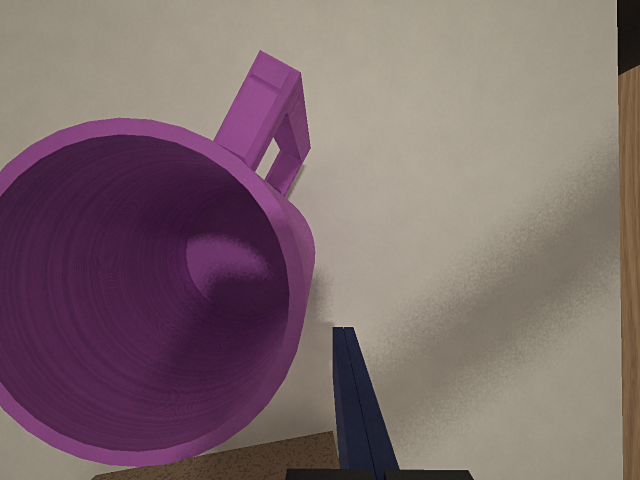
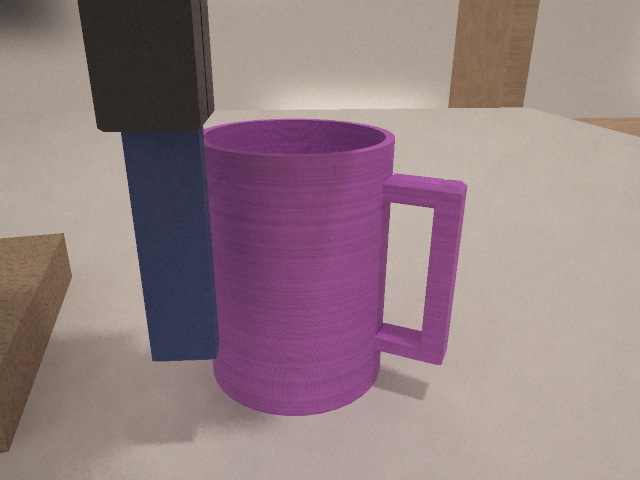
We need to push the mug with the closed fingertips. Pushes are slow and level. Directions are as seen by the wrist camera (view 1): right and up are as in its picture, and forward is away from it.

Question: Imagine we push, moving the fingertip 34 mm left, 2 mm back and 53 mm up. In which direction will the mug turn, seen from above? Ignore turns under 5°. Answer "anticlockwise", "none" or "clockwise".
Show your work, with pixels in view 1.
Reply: The push goes from (342, 349) to (265, 230).
In view 1, it goes mostly up.
The center of mass is at (229, 250). Projected to the push's height, it's at (233, 249).
The push's line passes right of the center of mass.
Pushing up, right of the center of mass, turns it counterclockwise.
Answer: anticlockwise

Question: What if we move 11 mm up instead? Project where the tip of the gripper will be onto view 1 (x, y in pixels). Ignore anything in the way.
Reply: (342, 324)

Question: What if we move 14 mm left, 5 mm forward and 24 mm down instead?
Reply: (310, 396)

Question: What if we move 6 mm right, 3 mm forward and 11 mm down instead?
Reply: (354, 370)

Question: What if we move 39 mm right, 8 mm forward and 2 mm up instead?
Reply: (423, 338)

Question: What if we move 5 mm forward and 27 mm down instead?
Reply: (341, 402)

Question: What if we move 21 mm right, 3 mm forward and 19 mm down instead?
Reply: (387, 387)

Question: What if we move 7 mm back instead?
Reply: (343, 355)
